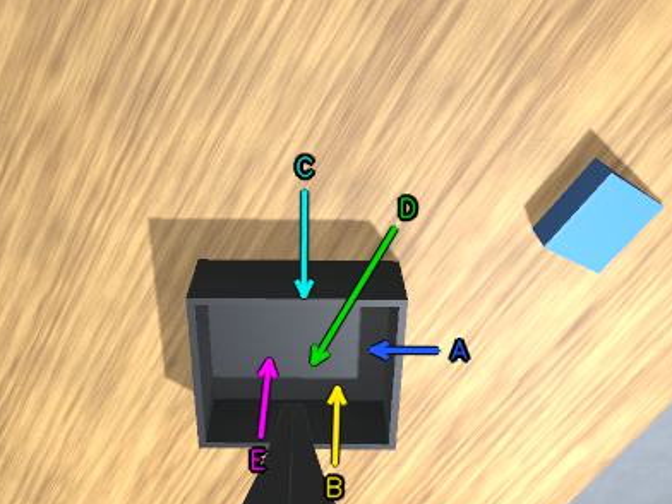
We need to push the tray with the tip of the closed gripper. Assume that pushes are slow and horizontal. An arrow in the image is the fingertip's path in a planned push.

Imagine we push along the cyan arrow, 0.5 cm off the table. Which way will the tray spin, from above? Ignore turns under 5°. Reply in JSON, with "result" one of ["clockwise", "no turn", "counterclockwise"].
{"result": "no turn"}
